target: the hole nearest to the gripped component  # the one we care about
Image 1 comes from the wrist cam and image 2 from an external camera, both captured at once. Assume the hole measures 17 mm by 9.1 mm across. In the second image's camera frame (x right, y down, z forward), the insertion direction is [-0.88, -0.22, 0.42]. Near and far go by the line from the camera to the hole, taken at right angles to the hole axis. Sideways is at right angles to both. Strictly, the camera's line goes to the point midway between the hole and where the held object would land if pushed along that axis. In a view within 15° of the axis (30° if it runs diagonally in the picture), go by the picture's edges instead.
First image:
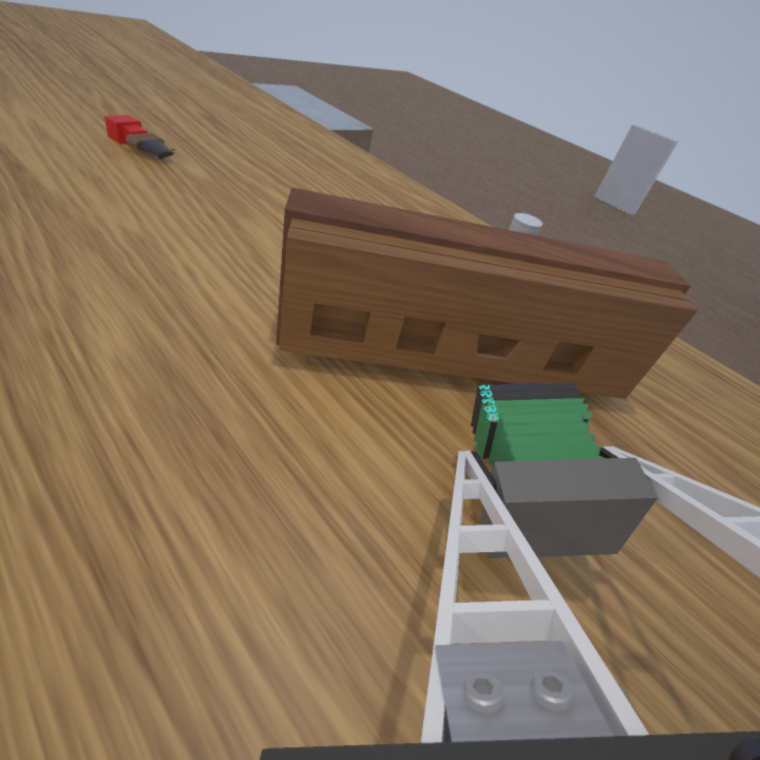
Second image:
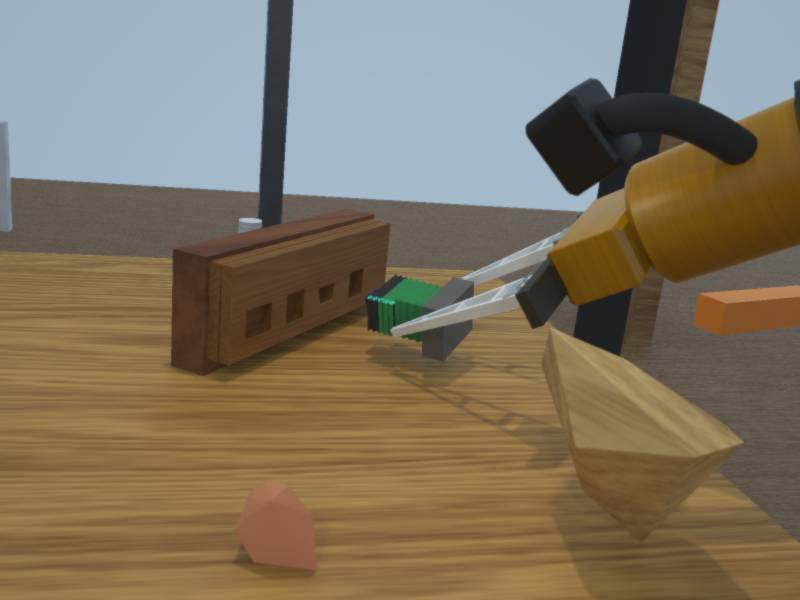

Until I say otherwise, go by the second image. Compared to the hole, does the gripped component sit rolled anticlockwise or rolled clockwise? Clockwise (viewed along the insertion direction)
anticlockwise
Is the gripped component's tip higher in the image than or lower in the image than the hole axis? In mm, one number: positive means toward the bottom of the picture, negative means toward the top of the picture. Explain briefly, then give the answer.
Tip at (370, 298), hole at (327, 293)
Gap along the axis ≈ 27.7 mm
Pushed straight in, it lands at (327, 288)
Its miss has a component of 5.6 px toward the top of the picture
Scale that way ≈ 1.79 px/mm
Offset = 5.6 / 1.79 = 3.1 mm
So: -3.1
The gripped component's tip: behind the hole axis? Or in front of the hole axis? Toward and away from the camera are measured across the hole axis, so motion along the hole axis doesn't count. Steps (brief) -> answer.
The second image: tip at (370, 298), hole at (327, 293)
The first image: tip at (516, 390), hole at (496, 347)
Let g be the gap along the axis, d the offset away from the second image's camera, and s the offset downward in the second image
s ≈ -3.1 mm
In the second image it looks 23.4 mm out along the axis: 0.87 g + 0.5 d = 23.4
In the first image it looks 1.8 mm across the axis (right is positive): 0.57 d - 0.82 s = 1.8
Solving: g = 27.6 mm, d = -1.3 mm
So: in front
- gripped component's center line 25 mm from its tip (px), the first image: (536, 447)
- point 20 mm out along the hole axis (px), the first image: (507, 382)
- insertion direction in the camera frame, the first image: [-0.03, -0.68, 0.73]
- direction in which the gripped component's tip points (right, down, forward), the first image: [-0.03, -0.68, 0.73]
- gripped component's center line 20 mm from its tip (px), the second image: (403, 307)
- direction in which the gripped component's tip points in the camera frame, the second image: [-0.88, -0.22, 0.42]
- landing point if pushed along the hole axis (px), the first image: (498, 341)
